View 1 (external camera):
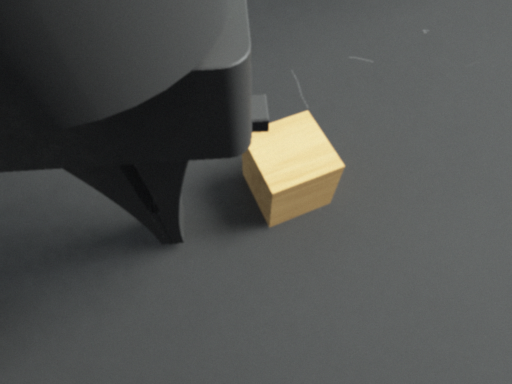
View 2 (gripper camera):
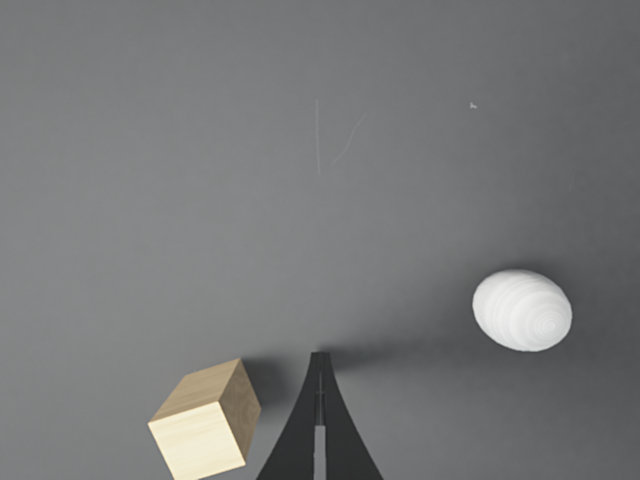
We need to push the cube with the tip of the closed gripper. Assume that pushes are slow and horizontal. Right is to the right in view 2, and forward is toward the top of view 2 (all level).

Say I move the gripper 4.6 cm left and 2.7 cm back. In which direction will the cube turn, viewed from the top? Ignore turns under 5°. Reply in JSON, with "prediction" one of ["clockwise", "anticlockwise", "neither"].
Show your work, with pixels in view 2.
The push goes from [320, 365] to [242, 406].
In view 2, it goes mostly left.
The center of mass is at [211, 415]. Projected to the push's height, it's at [221, 397].
The push's line passes below the center of mass.
Pushing left, below the center of mass, turns it clockwise.
Answer: {"prediction": "clockwise"}

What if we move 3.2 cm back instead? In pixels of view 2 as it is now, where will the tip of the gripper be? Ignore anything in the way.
[320, 414]
